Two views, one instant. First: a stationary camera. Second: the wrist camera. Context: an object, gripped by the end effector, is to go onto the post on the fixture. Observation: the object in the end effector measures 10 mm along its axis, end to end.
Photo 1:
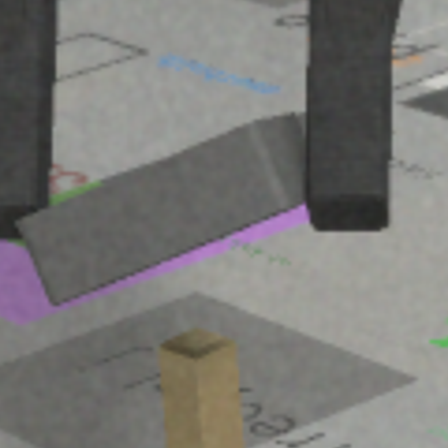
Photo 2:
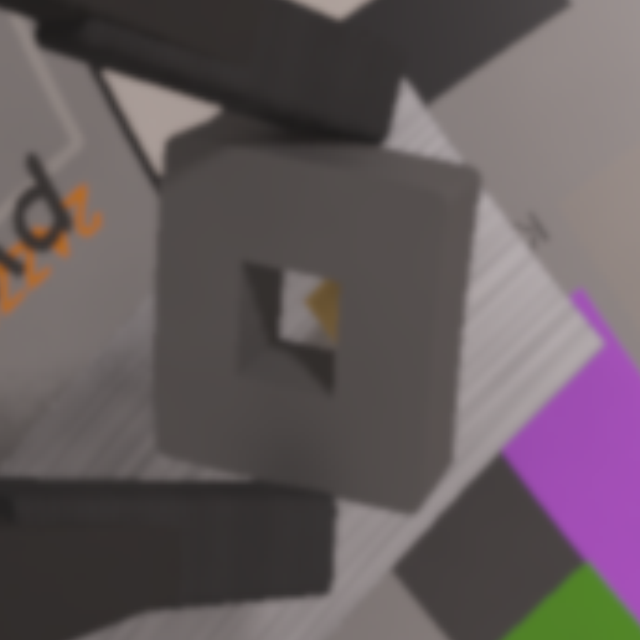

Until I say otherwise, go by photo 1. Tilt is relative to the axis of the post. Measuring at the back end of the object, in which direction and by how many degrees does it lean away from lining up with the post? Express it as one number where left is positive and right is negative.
+18°

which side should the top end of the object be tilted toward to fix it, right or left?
right

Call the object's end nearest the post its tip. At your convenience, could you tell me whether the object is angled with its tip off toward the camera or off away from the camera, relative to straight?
Toward

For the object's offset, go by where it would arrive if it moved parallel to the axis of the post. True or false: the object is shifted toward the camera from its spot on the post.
False

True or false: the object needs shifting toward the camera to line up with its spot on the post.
True
